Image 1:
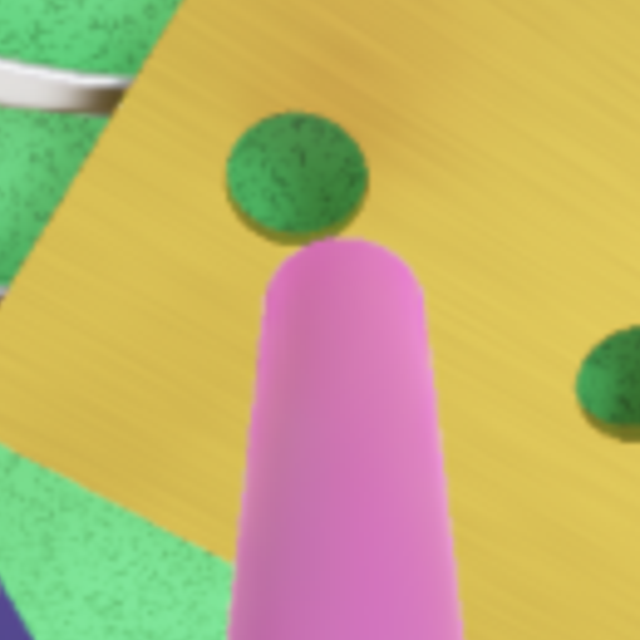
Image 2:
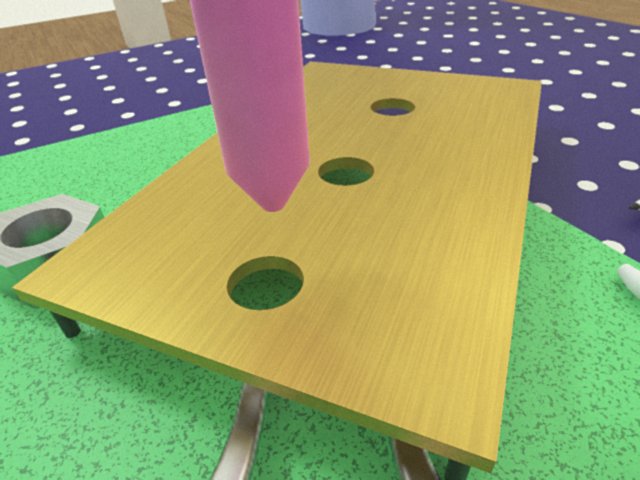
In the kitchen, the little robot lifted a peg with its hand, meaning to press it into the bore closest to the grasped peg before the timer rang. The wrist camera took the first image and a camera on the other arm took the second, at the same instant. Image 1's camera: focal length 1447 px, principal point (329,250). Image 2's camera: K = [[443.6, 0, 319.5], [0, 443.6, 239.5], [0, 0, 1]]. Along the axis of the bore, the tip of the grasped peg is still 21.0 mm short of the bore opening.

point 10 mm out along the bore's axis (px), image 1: (294,205)
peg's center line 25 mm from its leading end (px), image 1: (343,354)
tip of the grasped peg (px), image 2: (273,205)
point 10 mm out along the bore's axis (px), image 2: (260,255)
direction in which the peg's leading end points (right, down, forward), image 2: [0.05, 0.78, 0.63]

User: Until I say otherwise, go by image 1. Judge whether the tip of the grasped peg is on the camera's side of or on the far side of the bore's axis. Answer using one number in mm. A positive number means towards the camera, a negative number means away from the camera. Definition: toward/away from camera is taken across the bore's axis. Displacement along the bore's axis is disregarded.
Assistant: -5

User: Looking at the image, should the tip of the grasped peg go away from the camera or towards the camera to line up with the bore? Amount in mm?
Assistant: 5 mm towards

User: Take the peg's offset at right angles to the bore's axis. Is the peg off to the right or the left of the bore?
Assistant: It's off to the right.

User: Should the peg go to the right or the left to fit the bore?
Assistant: It should go to the left.
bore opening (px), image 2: (265,281)
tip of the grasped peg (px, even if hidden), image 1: (343,270)
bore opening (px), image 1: (296,180)
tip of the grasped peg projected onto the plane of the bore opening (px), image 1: (343,213)
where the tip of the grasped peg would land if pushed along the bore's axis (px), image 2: (281,262)

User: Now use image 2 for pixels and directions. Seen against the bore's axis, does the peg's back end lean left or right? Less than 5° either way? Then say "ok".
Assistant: ok

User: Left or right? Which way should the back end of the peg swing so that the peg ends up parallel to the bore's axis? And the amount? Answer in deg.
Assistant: 0°
